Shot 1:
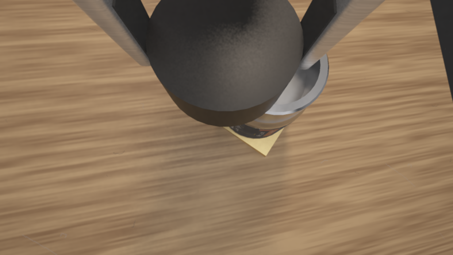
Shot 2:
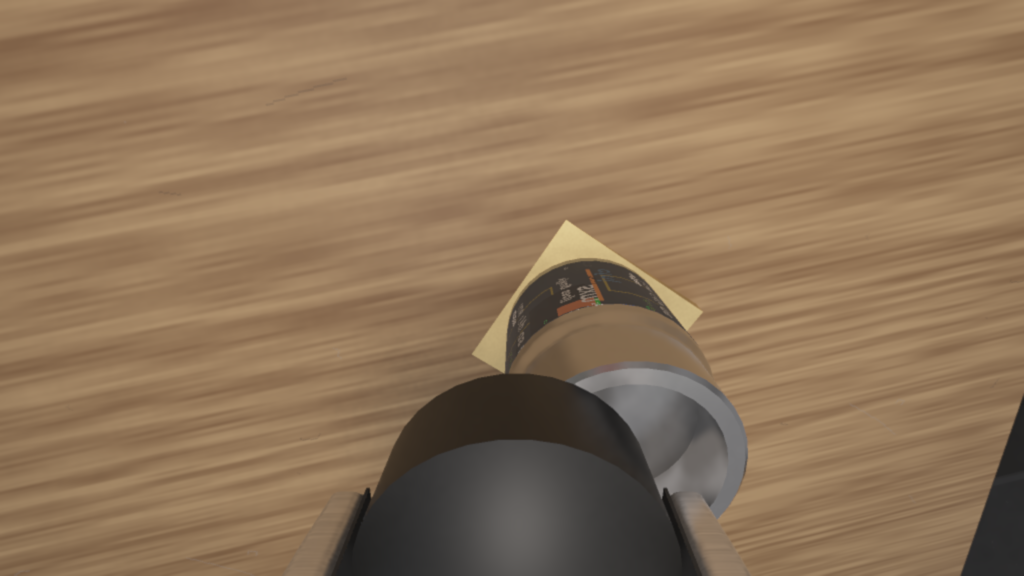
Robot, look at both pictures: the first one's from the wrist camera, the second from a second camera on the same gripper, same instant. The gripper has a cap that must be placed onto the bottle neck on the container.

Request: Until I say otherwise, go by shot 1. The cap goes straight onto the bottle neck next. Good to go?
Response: No. Swing the cap's rear end 2° toward the camera, pivoting on its leading end. Move the cap 23.0 mm right and 10.4 mm away from the camera. Then slide it straight on.

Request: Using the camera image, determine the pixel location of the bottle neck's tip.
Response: (276, 61)

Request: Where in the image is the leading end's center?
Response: (225, 67)

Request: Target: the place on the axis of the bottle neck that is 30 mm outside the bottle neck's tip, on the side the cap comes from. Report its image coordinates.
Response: (296, 19)

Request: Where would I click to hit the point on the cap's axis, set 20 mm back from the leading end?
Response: (225, 41)

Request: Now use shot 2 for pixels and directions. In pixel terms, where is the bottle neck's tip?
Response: (629, 470)

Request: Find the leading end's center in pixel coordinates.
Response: (517, 490)

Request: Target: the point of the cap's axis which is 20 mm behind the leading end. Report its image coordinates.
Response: (516, 566)

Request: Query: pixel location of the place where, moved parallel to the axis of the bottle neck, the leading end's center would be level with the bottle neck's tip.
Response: (517, 486)

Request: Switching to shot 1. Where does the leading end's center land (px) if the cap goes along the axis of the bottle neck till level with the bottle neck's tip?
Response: (225, 68)
